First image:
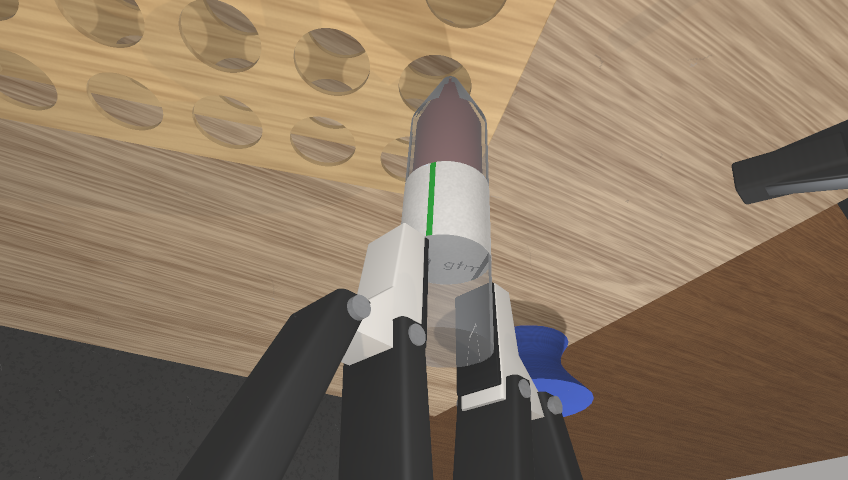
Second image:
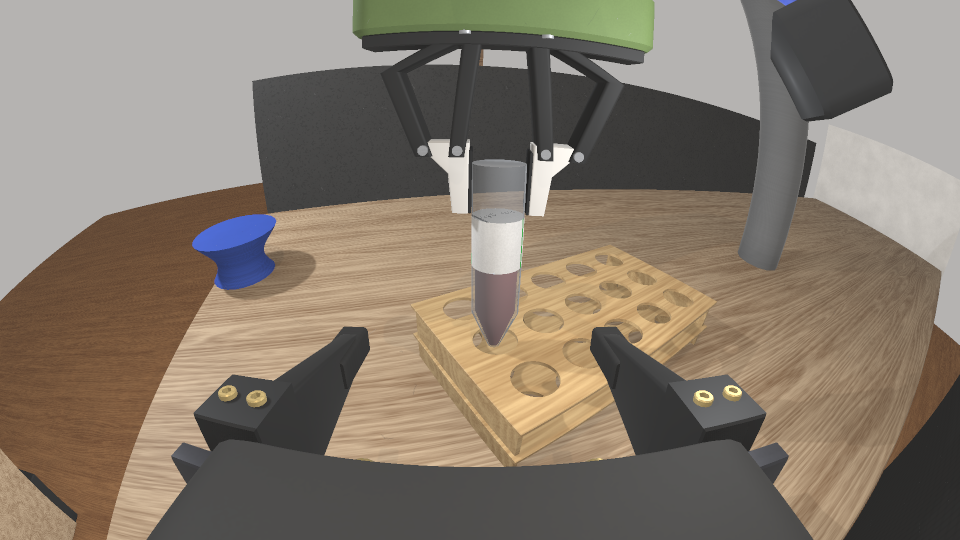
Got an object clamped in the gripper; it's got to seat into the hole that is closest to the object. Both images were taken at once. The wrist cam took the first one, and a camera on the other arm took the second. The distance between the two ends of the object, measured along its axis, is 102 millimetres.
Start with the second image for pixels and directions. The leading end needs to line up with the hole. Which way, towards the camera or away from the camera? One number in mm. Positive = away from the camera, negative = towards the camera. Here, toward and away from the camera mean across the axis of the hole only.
6.4

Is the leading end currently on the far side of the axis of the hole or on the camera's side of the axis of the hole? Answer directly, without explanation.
Camera's side

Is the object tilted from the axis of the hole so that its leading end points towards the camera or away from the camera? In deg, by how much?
3 degrees towards

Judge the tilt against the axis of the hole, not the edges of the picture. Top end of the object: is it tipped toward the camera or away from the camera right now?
away

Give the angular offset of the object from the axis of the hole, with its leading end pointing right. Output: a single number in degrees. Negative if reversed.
1

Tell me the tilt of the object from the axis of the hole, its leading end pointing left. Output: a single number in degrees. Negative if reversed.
-1

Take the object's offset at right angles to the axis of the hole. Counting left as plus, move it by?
-0.9 mm

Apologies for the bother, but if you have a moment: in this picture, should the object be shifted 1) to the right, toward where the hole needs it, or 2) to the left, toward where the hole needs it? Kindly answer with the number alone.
1
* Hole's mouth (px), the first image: (434, 87)
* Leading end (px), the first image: (450, 83)
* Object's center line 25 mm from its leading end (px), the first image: (448, 131)
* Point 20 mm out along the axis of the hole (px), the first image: (434, 122)
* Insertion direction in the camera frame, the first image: [0.02, -0.79, 0.61]
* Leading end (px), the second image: (493, 343)
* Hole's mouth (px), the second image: (495, 339)
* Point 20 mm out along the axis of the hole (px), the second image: (497, 312)
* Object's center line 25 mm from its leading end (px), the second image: (494, 307)
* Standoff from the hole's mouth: 2.0 mm
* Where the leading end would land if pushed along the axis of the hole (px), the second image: (493, 346)
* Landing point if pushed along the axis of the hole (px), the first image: (450, 80)

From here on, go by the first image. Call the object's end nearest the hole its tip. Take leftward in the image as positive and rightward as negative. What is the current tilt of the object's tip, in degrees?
-2°

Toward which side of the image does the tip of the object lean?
Right
